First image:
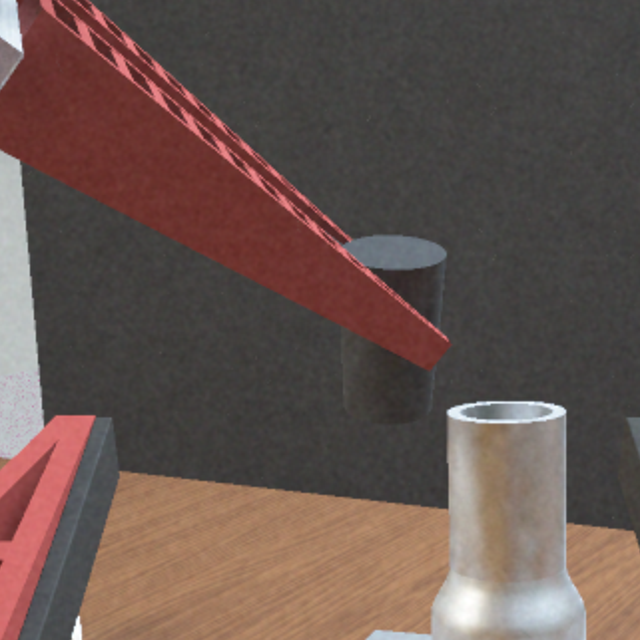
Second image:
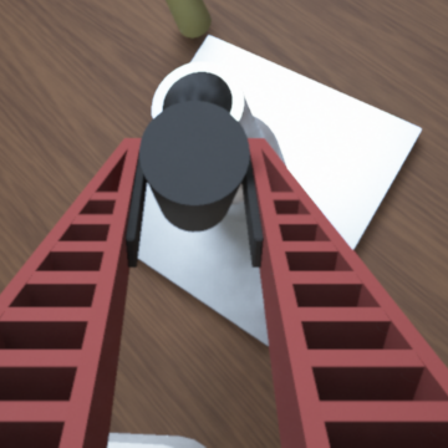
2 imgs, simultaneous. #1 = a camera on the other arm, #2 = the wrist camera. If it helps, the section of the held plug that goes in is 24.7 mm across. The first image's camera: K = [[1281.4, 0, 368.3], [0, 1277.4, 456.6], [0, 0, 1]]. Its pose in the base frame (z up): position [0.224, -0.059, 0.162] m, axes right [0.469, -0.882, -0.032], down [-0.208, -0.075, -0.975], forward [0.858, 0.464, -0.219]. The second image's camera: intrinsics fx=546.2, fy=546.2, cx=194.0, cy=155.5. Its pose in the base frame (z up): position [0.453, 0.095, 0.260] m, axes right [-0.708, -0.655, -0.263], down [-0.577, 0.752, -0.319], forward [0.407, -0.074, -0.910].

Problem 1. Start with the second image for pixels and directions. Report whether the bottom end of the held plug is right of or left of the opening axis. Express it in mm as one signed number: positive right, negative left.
0.3
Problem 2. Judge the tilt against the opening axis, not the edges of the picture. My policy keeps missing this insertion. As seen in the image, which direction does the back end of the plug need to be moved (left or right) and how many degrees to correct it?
Left, 15 degrees
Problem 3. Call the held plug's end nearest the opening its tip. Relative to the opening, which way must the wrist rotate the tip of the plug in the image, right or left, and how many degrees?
Right, 15 degrees
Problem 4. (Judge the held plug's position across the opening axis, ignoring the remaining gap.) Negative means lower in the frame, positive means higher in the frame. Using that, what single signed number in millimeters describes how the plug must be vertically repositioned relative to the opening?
+33.0 mm
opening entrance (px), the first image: [506, 411]
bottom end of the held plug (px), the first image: [387, 405]
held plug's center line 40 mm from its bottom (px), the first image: [392, 258]
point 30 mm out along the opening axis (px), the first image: [505, 299]
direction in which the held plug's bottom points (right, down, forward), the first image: [-0.03, 0.89, 0.46]
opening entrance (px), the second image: [196, 104]
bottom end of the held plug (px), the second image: [194, 195]
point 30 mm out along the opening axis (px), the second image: [169, 61]
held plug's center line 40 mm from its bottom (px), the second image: [194, 153]
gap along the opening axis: 4.3 mm
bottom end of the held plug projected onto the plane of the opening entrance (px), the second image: [198, 199]
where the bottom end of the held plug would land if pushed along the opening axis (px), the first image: [387, 421]
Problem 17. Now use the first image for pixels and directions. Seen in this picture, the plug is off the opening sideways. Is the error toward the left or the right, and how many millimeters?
Toward the left, 31.3 mm
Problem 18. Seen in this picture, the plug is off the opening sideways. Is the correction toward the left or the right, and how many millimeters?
Toward the right, 31.3 mm
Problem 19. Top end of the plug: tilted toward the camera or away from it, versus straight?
Toward
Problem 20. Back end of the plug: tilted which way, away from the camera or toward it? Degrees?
Toward the camera, 15°
